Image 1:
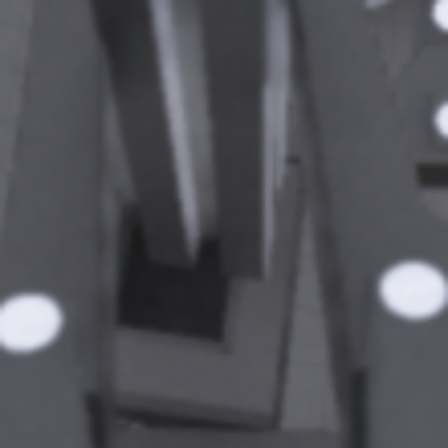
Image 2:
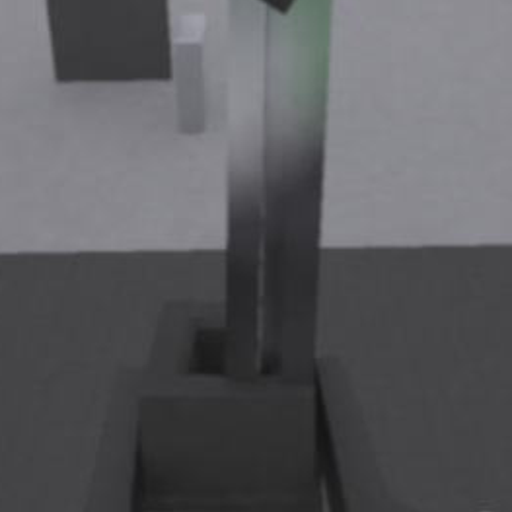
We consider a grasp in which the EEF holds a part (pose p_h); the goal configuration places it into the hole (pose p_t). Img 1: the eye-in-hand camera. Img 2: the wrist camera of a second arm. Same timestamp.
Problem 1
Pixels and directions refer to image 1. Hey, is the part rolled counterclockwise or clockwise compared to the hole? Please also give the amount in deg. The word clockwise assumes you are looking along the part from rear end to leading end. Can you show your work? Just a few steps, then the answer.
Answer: Across its leading end, its midline runs from [161, 200] to [274, 221]
Matched to the hole, that would run from [161, 203] to [275, 219]
So it's rolled about 2° clockwise
Final answer: clockwise, 2°

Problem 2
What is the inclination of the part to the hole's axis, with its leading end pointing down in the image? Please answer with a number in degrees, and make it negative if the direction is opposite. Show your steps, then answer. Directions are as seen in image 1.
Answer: Leading end at [218, 211]
50 mm back along its center line: [208, 96]
If it were straight, that would be at [213, 116]
The difference has a component of 19.9 px up in the image
At about 9.56 px/mm, that's 19.9 / 9.56 = 2.1 mm
Its rear end leans asin(2.1 / 50) = 2° that way, so its leading end points down in the image
Final answer: 2

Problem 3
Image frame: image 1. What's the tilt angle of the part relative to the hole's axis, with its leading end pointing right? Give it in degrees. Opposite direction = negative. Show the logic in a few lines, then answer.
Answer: Leading end at [218, 211]
50 mm back along its center line: [208, 96]
If it were straight, that would be at [213, 116]
The difference has a component of 5.2 px left
At about 9.32 px/mm, that's 5.2 / 9.32 = 0.6 mm
Its rear end leans asin(0.6 / 50) = 1° that way, so its leading end points right
Final answer: 1

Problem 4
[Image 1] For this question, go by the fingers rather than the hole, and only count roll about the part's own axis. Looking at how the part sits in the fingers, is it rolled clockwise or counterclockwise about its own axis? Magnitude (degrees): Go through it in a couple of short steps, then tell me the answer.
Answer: Across its leading end, its midline runs from [161, 200] to [274, 221]
Square in the fingers, that would run from [160, 216] to [275, 206]
So it's rolled about 14° clockwise
Final answer: clockwise, 14°

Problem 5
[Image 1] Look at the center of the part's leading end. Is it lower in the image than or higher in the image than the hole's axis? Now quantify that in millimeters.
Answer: higher, 6.8 mm

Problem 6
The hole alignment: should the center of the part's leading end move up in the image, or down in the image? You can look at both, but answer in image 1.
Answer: down

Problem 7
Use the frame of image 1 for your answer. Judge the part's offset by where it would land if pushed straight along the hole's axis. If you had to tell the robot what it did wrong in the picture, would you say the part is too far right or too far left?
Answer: I'd say it's too far right.

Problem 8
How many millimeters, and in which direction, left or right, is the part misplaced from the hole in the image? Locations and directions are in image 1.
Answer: 5.9 mm, right

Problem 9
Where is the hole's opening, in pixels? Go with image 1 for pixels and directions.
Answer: [172, 267]

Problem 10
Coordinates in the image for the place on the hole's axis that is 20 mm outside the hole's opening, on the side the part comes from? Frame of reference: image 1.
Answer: [166, 238]

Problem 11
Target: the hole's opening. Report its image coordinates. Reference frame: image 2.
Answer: [232, 344]

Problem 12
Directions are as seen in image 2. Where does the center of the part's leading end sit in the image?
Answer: [272, 357]

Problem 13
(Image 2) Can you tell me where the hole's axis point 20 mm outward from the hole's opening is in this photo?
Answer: [228, 248]

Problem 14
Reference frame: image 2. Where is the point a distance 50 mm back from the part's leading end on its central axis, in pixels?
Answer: [280, 87]

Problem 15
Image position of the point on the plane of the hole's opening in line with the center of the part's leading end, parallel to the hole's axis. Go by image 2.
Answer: [272, 361]

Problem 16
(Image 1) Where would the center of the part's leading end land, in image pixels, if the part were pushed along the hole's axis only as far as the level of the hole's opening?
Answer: [218, 212]

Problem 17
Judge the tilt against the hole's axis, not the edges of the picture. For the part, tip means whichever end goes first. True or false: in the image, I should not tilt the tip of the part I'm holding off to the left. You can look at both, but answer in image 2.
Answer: True

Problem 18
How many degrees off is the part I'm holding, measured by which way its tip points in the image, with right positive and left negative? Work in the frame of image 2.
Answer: -2°

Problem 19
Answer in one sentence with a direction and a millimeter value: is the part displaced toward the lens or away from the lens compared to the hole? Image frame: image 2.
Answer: It is displaced 5.4 mm toward the lens.

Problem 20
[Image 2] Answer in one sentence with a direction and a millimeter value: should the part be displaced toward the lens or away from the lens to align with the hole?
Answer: It should be displaced 5.4 mm away from the lens.

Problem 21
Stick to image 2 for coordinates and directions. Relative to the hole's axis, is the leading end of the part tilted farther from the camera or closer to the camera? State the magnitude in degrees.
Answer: closer, 1°
